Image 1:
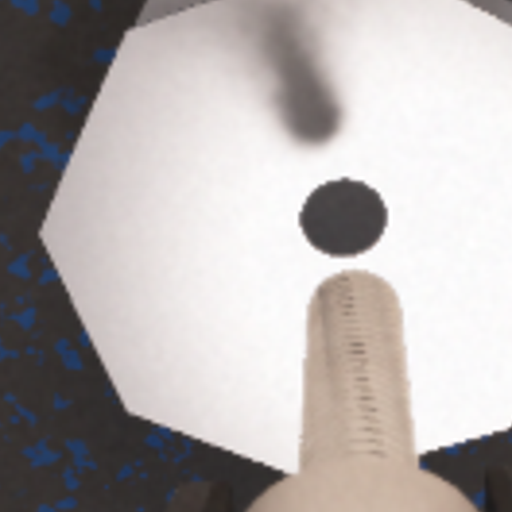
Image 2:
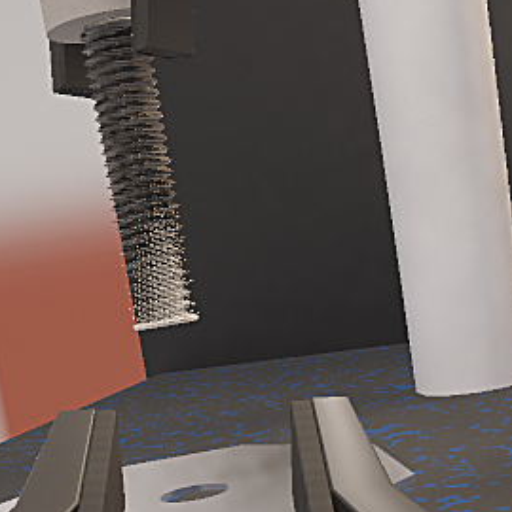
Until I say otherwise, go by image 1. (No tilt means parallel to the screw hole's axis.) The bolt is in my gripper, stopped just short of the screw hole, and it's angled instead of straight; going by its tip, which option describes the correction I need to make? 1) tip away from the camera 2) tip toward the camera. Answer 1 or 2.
2

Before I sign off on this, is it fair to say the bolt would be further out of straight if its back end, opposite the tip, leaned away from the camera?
No

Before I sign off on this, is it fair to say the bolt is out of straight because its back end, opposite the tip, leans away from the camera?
No

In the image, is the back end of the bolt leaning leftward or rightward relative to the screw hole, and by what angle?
Leftward, 2°

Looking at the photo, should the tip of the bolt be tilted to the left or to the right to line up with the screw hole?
To the left.
